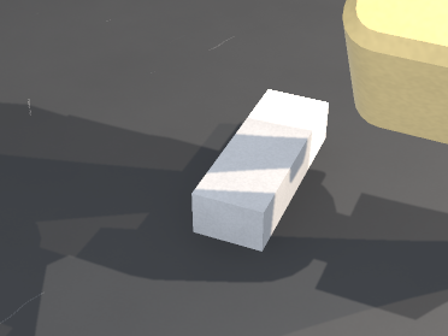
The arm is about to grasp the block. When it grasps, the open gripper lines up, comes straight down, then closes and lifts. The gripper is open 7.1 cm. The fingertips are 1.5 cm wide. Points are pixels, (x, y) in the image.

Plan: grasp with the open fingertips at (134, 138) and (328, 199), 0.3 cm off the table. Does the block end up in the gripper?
Yes
